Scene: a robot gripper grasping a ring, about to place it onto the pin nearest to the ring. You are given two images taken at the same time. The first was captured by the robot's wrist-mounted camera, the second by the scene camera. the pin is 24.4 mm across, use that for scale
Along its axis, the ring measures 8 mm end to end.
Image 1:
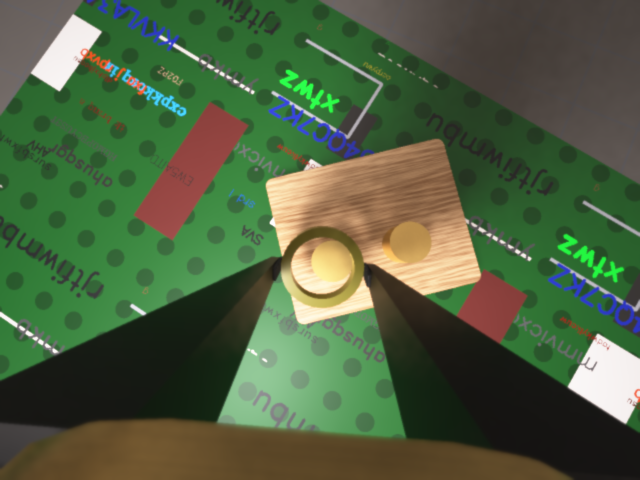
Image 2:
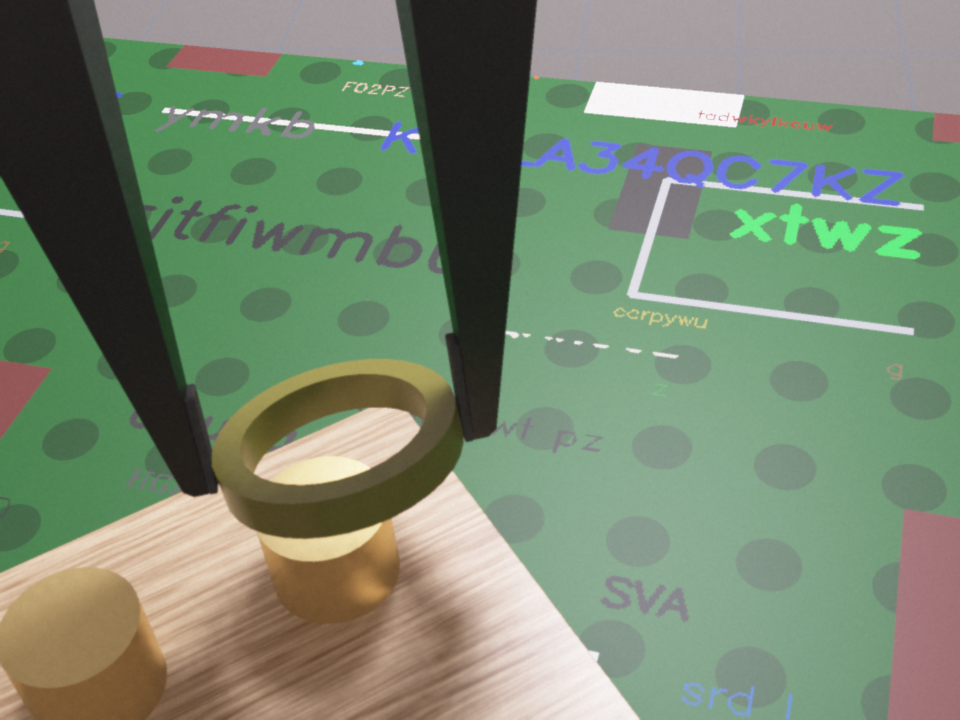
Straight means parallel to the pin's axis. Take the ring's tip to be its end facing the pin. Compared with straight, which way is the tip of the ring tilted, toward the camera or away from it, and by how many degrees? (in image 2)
Toward the camera, 14°
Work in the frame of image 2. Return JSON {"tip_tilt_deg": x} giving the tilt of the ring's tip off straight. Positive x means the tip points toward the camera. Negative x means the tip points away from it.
{"tip_tilt_deg": 14}
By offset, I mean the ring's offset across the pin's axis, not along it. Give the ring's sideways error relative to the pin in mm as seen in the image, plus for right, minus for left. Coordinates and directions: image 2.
+5.9 mm
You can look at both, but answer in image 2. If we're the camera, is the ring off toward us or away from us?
away from us
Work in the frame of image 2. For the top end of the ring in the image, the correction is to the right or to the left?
right
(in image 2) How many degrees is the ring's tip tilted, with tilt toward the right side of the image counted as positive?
3°
